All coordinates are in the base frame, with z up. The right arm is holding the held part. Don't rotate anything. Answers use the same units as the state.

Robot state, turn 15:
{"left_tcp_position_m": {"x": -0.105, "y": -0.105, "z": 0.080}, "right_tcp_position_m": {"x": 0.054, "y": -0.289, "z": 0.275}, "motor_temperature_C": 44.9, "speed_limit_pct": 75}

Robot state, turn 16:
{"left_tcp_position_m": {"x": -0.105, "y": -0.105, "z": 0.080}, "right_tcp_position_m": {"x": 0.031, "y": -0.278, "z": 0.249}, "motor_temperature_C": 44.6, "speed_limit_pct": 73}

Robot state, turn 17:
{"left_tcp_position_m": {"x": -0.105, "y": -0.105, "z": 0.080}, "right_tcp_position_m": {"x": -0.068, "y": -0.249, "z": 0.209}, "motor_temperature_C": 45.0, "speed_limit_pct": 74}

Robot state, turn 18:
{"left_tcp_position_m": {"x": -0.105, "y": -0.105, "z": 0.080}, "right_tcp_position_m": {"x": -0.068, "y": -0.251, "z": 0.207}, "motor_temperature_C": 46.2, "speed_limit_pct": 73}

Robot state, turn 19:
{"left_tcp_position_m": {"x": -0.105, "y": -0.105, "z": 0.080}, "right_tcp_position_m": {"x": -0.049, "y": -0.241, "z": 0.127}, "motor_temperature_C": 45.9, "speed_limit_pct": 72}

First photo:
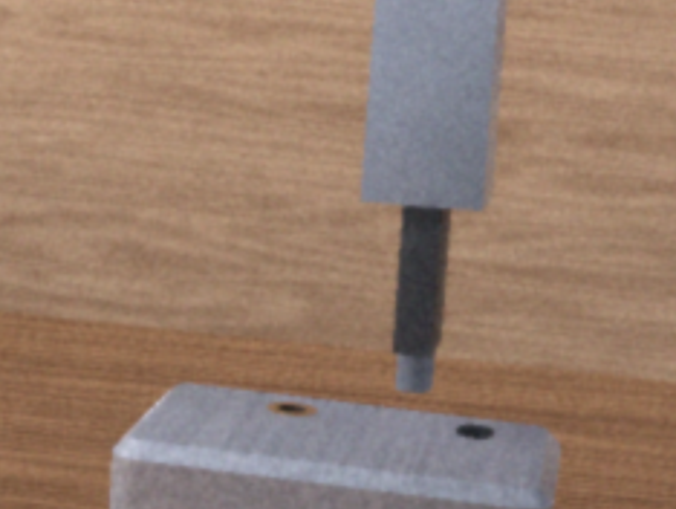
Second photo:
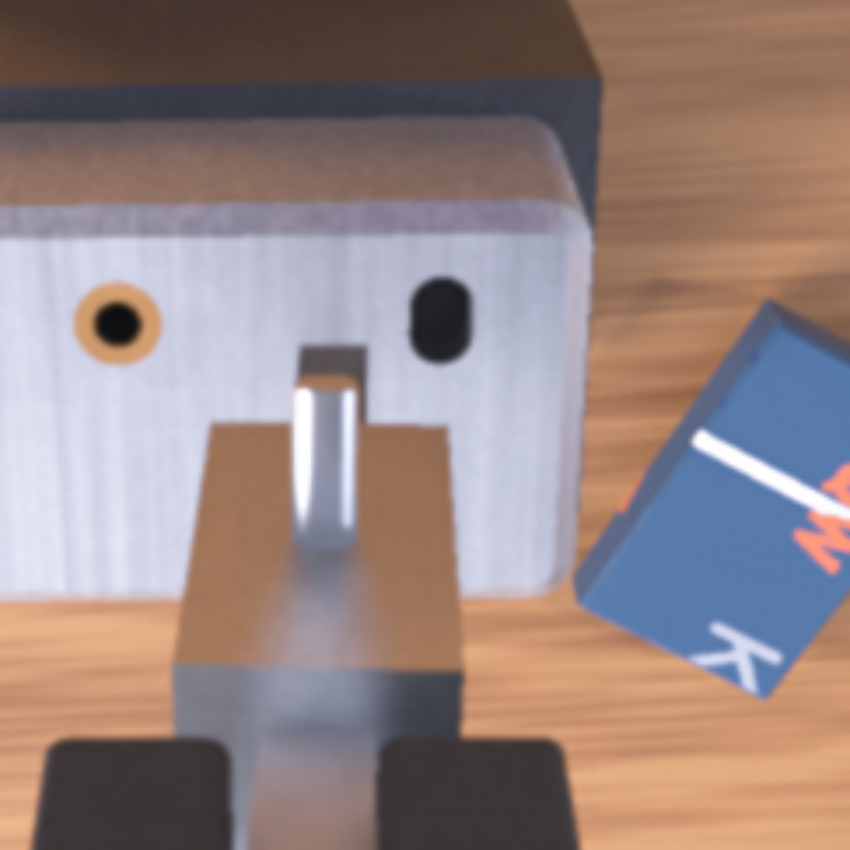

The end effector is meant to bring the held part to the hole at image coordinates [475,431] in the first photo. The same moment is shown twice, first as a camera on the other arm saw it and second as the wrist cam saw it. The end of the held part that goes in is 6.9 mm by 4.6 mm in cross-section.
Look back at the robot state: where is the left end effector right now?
{"x": -0.105, "y": -0.105, "z": 0.080}
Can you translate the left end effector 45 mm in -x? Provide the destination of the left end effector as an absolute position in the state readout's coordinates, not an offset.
{"x": -0.150, "y": -0.105, "z": 0.080}
